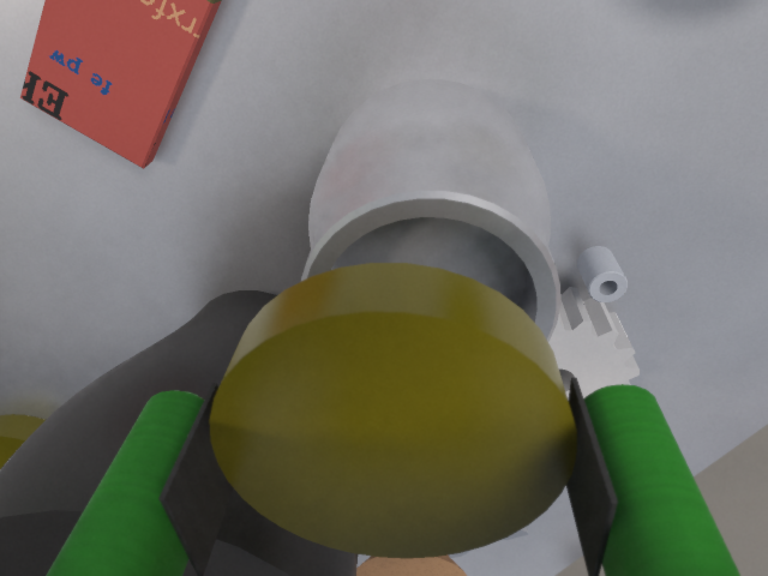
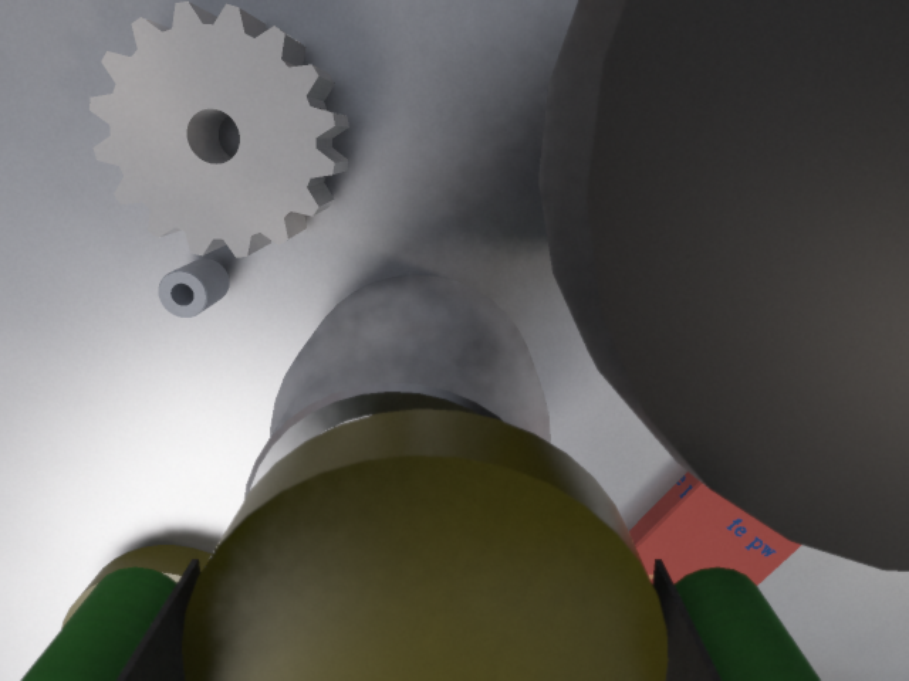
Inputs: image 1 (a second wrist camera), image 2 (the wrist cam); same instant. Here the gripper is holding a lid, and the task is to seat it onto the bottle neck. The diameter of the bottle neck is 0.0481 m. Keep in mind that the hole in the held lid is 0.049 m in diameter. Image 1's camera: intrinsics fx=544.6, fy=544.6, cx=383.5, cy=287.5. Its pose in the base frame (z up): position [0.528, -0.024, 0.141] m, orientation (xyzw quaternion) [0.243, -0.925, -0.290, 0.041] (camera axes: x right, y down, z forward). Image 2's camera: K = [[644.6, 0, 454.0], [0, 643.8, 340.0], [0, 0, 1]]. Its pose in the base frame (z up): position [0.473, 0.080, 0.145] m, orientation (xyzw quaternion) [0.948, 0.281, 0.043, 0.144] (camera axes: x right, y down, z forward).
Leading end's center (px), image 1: (393, 399)
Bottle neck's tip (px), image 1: (427, 313)
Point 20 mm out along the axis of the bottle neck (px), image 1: (427, 390)
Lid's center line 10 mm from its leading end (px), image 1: (390, 450)
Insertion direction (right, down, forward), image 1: [0.07, -0.56, 0.83]
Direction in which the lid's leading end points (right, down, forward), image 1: [0.07, -0.56, 0.83]
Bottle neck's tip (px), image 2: (398, 531)
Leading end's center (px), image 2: (429, 600)
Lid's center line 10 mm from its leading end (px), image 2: (425, 663)
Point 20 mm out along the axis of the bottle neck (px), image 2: (384, 626)
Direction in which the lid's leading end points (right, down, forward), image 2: [0.00, -0.30, 0.96]
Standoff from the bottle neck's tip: 19 mm
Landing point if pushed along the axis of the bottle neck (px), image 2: (434, 515)
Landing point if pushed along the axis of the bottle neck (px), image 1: (399, 326)

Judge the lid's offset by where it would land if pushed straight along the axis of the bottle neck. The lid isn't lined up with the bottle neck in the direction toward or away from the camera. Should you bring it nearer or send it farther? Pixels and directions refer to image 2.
Farther

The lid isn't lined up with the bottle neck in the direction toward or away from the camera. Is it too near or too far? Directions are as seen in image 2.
Too near

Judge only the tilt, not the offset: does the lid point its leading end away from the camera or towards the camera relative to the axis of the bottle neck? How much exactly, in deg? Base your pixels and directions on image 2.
0°

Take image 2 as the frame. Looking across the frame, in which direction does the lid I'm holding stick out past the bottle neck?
To the right.

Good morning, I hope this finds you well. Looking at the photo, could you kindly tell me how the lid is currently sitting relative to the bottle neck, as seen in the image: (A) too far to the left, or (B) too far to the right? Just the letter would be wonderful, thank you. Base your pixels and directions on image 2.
B

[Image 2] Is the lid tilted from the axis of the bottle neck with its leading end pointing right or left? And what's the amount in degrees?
0°
